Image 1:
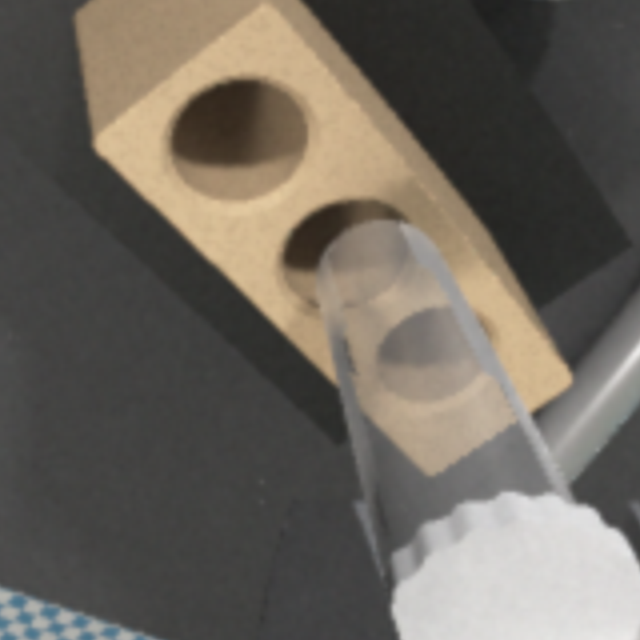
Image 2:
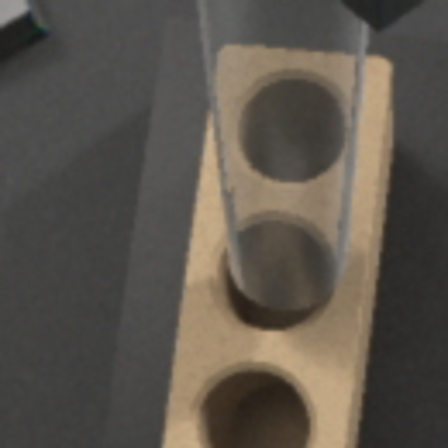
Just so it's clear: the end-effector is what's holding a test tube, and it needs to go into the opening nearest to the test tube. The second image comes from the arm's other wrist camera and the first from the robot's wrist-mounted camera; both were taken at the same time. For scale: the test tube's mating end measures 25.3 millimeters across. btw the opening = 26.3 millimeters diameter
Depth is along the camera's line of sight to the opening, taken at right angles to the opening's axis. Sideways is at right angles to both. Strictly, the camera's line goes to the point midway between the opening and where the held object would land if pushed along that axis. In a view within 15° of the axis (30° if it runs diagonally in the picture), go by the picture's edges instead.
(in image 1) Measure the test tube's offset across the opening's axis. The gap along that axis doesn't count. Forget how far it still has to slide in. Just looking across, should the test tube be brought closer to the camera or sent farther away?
farther away
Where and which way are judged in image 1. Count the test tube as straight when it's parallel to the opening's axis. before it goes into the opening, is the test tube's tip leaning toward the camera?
no
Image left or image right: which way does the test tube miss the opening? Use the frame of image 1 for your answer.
Image right
